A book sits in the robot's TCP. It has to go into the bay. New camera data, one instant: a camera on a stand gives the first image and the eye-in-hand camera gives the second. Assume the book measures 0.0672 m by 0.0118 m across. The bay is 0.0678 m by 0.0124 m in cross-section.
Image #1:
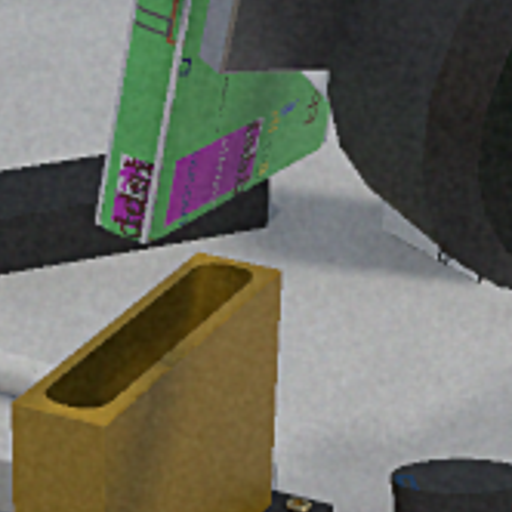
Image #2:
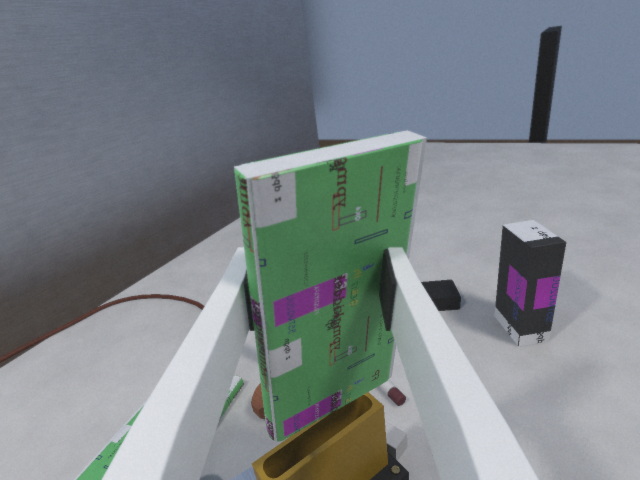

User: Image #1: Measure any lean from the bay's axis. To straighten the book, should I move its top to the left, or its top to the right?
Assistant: Top to the left
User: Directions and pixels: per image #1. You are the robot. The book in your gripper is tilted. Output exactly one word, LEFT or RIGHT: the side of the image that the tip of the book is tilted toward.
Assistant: LEFT
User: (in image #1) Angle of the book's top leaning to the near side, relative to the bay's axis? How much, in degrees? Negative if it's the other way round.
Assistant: 1.4
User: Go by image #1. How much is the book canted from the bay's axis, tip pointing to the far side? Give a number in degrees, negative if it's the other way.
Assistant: 1.4
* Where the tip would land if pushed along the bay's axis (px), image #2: (337, 440)
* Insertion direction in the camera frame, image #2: [0.12, 0.89, 0.45]
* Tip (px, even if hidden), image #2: (331, 400)
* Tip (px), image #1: (215, 181)
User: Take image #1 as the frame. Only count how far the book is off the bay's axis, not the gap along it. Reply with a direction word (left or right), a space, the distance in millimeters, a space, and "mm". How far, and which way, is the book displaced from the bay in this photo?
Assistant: right 10.3 mm
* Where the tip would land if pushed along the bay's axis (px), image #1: (210, 333)
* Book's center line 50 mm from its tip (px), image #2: (333, 324)
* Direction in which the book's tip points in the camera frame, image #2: [0.00, 0.85, 0.53]
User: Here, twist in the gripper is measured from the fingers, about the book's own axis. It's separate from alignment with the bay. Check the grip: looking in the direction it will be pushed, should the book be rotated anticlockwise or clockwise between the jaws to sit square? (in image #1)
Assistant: It should be rotated clockwise between the jaws.
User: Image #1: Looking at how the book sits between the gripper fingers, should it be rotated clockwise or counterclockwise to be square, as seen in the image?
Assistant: Clockwise
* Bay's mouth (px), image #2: (320, 432)
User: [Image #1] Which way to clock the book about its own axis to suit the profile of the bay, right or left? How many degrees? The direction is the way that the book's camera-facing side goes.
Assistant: Right, 4.1 deg
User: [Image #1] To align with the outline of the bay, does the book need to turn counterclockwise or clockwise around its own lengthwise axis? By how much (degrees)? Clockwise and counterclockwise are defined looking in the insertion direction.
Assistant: Counterclockwise, 4.1 deg
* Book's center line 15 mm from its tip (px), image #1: (231, 100)
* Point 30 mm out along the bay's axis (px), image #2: (313, 392)
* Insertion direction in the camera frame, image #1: [-0.02, 0.83, 0.55]
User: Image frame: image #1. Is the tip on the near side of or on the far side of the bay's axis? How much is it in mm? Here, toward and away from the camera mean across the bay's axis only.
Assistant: Near side, 0.3 mm
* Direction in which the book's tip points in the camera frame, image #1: [-0.17, 0.81, 0.57]
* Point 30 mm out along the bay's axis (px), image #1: (156, 175)
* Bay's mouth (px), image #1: (154, 331)
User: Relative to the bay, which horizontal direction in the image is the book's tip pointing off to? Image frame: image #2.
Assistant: Left
